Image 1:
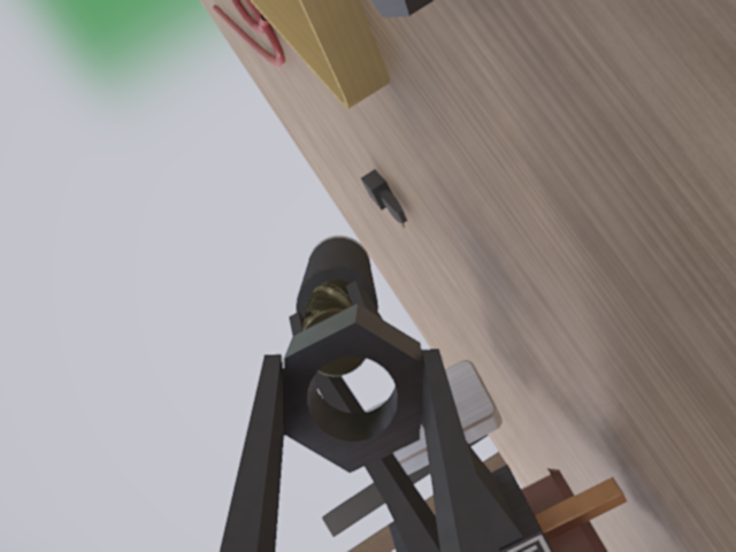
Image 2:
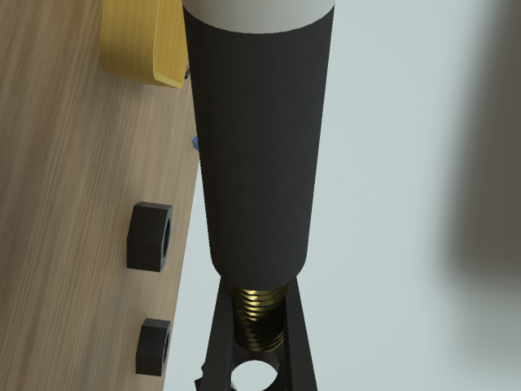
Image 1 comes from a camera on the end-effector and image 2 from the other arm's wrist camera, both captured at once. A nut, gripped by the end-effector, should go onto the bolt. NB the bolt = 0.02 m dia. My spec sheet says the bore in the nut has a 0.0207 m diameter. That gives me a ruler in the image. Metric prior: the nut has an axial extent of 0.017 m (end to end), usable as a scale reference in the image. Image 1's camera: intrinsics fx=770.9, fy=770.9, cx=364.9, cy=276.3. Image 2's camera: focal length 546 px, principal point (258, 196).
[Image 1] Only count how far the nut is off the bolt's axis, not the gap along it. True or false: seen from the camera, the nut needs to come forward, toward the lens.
True

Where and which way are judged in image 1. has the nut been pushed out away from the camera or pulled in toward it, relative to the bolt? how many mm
pushed out away from the camera, 3.3 mm

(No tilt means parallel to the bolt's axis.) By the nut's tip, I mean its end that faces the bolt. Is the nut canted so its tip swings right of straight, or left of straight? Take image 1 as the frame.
Right

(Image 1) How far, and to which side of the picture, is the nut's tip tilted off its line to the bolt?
3° to the right

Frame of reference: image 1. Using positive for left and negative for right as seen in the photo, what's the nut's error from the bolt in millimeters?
-5.2 mm

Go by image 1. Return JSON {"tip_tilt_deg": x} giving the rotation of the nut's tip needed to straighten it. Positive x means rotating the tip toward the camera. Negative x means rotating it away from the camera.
{"tip_tilt_deg": -3}

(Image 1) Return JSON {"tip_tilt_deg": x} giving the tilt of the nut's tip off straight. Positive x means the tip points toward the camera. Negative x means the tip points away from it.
{"tip_tilt_deg": 3}

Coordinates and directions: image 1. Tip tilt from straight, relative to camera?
3° toward the camera.
